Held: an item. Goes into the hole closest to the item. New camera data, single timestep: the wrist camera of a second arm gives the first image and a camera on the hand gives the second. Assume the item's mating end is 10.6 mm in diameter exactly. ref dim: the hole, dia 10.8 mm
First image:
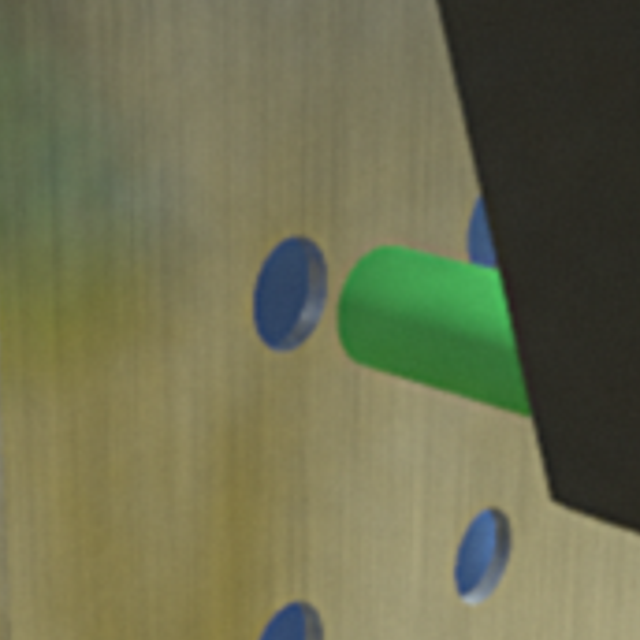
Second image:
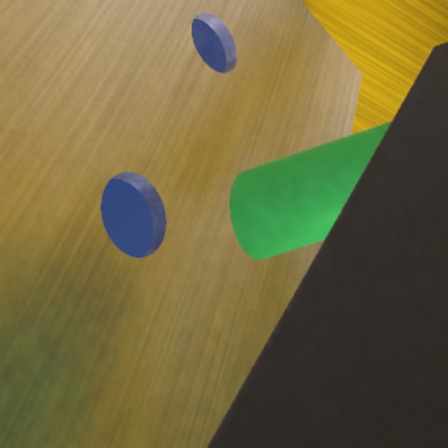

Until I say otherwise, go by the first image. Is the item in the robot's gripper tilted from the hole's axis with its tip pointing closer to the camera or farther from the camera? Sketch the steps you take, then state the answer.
If it were straight, the item would be seen about 54° from end-on
It's seen about 46° from end-on
Its rear end leans 54 - 46 = 8° closer to the camera, so its tip points farther from the camera
Final answer: Farther

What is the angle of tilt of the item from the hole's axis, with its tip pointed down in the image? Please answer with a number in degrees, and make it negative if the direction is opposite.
-2

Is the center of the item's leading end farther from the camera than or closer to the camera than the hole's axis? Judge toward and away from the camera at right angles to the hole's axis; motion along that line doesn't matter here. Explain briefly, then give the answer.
The first image: tip at (382, 306), hole at (291, 294)
The second image: tip at (254, 214), hole at (134, 213)
Let g be the gap along the axis, d the offset away from the first image's camera, and s the offset downward in the first image
s ≈ -0.7 mm
In the first image it looks 7.7 mm out along the axis: 0.79 g + 0.62 d = 7.7
In the second image it looks 6.5 mm across the axis (down is positive): -0.98 d - 0.21 s = 6.5
Solving: g = 14.8 mm, d = -6.5 mm
Final answer: Closer
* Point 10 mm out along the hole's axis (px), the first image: (378, 314)
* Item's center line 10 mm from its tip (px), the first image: (468, 330)
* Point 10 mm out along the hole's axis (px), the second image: (198, 181)
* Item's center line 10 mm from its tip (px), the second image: (328, 190)
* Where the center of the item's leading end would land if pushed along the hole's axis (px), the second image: (158, 261)
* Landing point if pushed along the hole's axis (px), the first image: (248, 276)

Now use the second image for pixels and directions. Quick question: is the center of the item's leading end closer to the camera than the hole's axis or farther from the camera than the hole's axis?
Farther

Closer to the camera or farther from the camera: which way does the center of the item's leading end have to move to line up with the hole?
Closer
